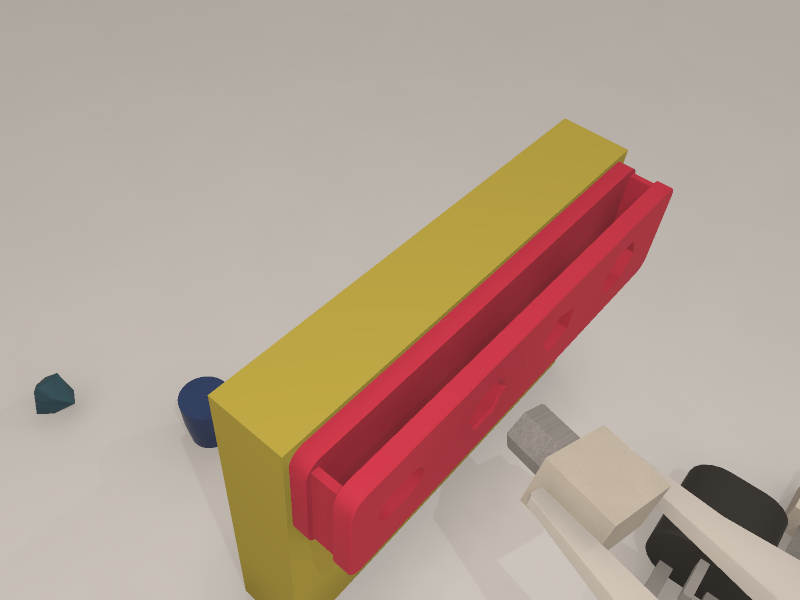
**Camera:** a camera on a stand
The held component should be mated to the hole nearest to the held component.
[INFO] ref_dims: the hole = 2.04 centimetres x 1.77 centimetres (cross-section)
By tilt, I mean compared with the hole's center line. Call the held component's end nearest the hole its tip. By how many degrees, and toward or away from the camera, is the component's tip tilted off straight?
6 degrees, away from the camera.
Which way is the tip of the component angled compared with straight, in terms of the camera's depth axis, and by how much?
Away from the camera, 6°
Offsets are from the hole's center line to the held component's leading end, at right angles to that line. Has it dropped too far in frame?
No
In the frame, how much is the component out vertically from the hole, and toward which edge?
2 mm, toward the top edge
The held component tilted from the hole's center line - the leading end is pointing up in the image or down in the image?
Up
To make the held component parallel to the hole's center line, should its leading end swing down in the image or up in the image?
Down
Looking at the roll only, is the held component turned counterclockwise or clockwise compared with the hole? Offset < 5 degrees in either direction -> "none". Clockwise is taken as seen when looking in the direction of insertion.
Clockwise
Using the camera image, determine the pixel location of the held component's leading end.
(524, 424)
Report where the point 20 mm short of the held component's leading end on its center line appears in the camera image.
(569, 467)
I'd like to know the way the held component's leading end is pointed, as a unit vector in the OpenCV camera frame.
[-0.63, -0.60, 0.50]
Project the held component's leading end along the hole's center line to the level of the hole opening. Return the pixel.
(490, 400)
